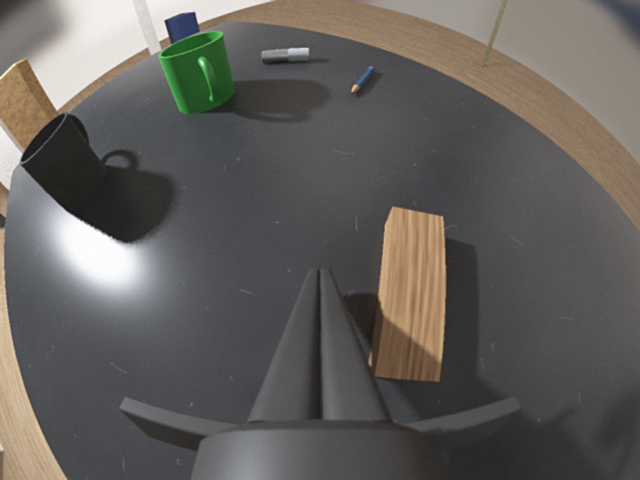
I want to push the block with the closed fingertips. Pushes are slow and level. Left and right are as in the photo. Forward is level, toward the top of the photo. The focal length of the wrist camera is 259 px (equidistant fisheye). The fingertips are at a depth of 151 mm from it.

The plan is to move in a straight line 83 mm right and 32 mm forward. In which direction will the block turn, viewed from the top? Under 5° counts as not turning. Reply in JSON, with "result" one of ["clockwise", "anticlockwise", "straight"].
{"result": "clockwise"}
